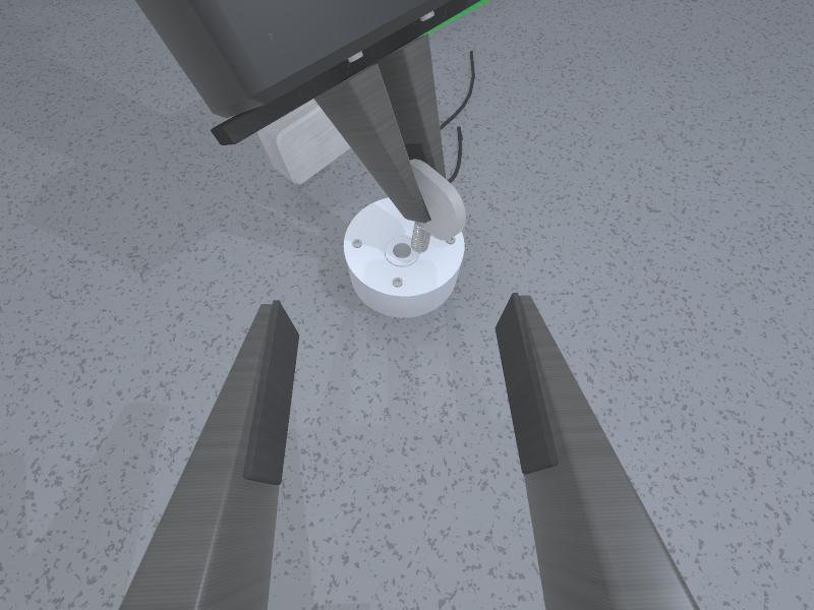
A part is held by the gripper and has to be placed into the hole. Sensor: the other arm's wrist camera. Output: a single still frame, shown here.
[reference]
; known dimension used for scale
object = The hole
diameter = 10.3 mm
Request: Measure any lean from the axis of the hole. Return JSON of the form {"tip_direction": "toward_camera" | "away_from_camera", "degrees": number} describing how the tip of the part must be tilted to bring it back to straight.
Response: {"tip_direction": "away_from_camera", "degrees": 4.8}

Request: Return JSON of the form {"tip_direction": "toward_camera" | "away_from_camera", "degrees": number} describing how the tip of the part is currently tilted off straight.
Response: {"tip_direction": "toward_camera", "degrees": 4.8}

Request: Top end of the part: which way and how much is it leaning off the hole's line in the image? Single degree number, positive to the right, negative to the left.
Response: 4.3°

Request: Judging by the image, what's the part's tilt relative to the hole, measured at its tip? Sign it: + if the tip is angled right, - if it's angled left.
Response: -4.3°

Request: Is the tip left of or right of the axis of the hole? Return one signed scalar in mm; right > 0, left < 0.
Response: 9.6

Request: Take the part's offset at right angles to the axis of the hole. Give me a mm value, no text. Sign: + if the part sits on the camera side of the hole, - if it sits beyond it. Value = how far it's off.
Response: -3.1

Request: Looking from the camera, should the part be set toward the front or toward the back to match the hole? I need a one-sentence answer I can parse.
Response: It should be set toward the front.

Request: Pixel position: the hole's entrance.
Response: (402, 250)

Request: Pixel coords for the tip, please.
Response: (419, 246)

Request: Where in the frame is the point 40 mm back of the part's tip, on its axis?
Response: (430, 191)

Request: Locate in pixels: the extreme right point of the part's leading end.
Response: (428, 246)

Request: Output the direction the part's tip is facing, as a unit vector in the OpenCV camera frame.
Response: [-0.09, 0.52, 0.85]

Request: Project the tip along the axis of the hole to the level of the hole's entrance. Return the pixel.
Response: (419, 246)

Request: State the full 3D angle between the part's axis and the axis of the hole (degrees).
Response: 6.5 degrees
